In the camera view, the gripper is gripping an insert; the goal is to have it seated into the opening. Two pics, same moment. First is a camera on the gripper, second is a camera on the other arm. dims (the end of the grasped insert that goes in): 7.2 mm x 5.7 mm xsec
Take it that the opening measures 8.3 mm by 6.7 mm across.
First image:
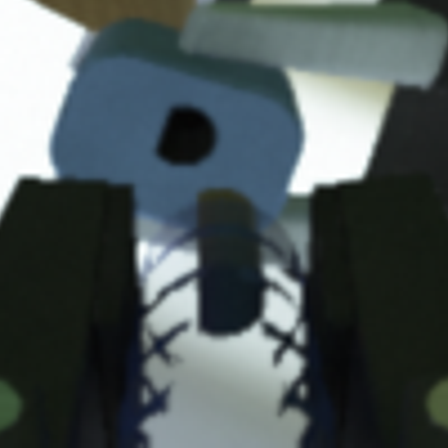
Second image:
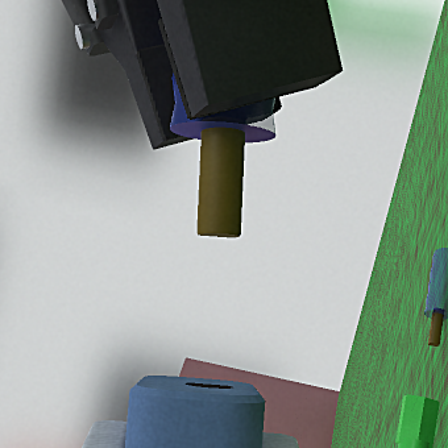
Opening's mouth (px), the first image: (182, 136)
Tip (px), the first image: (219, 217)
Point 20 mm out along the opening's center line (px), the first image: (177, 187)
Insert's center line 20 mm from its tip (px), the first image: (221, 302)
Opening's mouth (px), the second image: (209, 385)
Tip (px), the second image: (218, 235)
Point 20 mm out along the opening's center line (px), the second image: (218, 266)
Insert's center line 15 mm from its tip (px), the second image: (222, 144)
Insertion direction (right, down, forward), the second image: [-0.08, 1.00, -0.06]
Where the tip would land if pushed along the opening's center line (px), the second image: (207, 387)
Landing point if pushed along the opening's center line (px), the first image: (218, 149)
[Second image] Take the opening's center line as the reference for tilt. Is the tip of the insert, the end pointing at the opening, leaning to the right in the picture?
Yes
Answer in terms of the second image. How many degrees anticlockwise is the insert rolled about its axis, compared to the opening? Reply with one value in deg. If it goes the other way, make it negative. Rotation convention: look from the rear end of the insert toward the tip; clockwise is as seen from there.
18
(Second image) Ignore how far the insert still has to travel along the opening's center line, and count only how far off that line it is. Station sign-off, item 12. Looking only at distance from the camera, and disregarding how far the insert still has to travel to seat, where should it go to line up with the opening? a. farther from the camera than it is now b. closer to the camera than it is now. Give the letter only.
a
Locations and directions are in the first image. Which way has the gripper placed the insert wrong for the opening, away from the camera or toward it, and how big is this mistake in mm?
Away from the camera, 2 mm.
